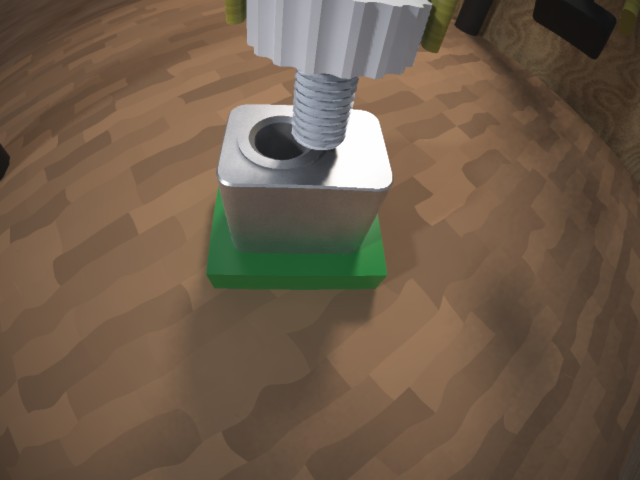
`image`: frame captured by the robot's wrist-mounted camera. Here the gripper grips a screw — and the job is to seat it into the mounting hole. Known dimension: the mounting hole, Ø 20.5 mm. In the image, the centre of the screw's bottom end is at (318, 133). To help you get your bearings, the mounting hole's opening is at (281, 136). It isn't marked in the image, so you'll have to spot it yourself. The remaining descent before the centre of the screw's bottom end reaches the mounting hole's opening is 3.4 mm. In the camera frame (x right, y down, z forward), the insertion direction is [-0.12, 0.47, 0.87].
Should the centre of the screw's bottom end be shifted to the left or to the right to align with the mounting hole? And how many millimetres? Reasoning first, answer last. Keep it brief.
Leading end at (318, 133), mounting hole at (281, 136)
Gap along the axis ≈ 3.4 mm
Pushed straight in, it lands at (317, 140)
Its miss has a component of 36.0 px to the right
Scale that way ≈ 2.72 px/mm
Offset = 36.0 / 2.72 = 13.2 mm
=> Left, 13.2 mm
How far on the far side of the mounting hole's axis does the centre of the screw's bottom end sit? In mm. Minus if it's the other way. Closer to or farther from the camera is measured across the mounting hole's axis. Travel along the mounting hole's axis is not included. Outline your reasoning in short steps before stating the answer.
Leading end at (318, 133), mounting hole at (281, 136)
Gap along the axis ≈ 3.4 mm
Pushed straight in, it lands at (317, 140)
Its miss has a component of 0.7 px nearer to the camera
Scale that way ≈ 1.83 px/mm
Offset = 0.7 / 1.83 = 0.4 mm
=> -0.4
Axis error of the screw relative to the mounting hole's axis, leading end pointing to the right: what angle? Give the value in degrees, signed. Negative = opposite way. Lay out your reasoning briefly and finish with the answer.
Leading end at (318, 133)
30 mm back along its center line: (329, 59)
If it were straight, that would be at (331, 61)
The difference has a component of 2.0 px to the left
At about 3.38 px/mm, that's 2.0 / 3.38 = 0.6 mm
Its top leans asin(0.6 / 30) = 1° that way, so its leading end points to the right
=> 1
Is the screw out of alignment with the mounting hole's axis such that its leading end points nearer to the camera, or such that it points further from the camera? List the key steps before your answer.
If it were straight, the screw would be seen about 48° from end-on
It's seen about 51° from end-on
Its top leans 51 - 48 = 3° further from the camera, so its leading end points nearer to the camera
=> Nearer
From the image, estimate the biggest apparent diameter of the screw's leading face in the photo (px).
50 px
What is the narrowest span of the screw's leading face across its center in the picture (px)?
31 px
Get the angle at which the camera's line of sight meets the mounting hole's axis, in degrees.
47°
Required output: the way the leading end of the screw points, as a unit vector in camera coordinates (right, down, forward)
[-0.11, 0.51, 0.85]
